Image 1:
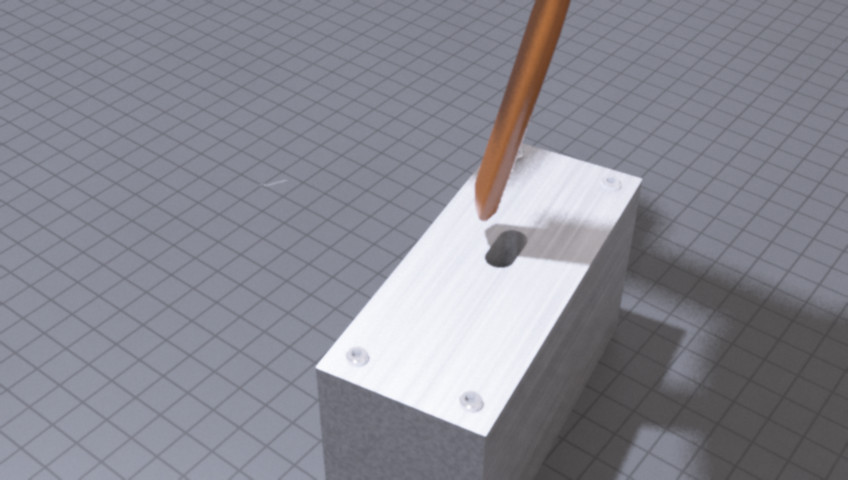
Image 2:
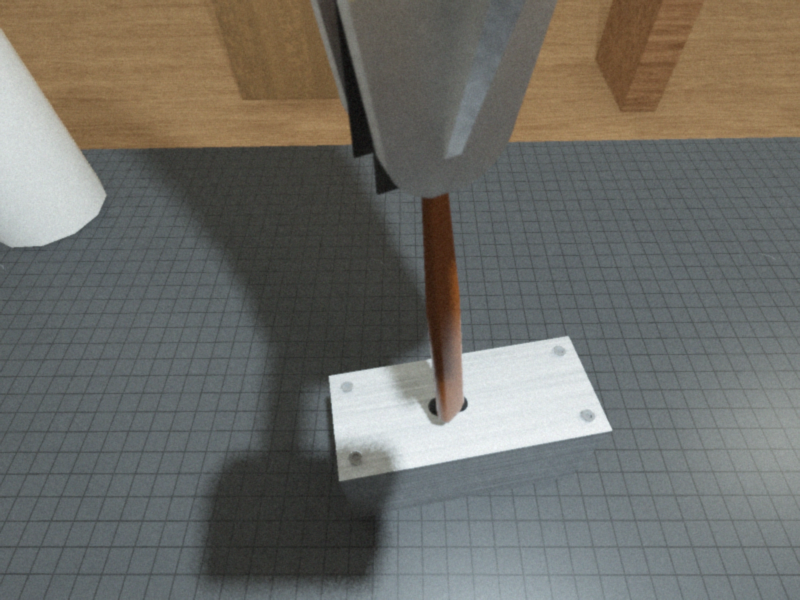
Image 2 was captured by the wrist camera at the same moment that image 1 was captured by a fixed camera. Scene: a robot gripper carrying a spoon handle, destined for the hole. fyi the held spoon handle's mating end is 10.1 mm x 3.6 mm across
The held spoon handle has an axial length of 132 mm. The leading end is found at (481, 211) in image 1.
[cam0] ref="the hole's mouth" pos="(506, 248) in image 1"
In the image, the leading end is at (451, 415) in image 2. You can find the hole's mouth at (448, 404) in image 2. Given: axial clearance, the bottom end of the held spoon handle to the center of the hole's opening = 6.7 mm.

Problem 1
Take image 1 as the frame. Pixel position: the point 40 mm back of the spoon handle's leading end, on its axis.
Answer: (536, 49)

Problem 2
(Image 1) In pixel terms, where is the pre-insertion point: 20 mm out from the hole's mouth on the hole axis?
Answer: (511, 171)

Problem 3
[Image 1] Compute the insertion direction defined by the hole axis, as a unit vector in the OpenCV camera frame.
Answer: [-0.01, 0.76, 0.65]

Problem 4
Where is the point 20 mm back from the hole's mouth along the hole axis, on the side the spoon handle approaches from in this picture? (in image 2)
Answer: (452, 374)

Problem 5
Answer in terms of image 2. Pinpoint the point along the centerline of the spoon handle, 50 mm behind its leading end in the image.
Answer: (441, 288)

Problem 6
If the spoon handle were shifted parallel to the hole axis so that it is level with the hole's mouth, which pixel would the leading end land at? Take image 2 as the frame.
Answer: (450, 424)

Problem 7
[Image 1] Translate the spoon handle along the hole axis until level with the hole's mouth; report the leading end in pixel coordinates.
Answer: (479, 236)

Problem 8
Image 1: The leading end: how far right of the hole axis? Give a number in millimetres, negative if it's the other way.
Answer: -5.6

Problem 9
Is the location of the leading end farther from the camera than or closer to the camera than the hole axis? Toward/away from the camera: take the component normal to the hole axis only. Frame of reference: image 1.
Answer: Farther

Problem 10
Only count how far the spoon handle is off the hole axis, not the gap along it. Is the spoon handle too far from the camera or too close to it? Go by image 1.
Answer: Too far from the camera, by 3.4 mm.

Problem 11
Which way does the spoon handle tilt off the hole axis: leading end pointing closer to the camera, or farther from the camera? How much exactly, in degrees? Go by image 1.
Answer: Farther, 1°

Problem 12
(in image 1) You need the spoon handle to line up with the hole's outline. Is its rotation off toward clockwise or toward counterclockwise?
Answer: It's off toward counterclockwise.

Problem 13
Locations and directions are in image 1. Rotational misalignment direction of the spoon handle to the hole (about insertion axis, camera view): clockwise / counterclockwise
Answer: counterclockwise

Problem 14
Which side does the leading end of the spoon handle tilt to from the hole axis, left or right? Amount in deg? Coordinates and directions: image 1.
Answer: Left, 12°

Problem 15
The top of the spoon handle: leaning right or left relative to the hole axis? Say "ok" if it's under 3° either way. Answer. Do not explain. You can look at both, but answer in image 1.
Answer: Right

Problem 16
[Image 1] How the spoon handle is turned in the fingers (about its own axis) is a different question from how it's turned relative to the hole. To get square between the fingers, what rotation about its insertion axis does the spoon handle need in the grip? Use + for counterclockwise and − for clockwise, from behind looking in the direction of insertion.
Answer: -23°

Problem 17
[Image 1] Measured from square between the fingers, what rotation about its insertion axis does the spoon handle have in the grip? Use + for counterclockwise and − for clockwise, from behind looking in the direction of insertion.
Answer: 23°
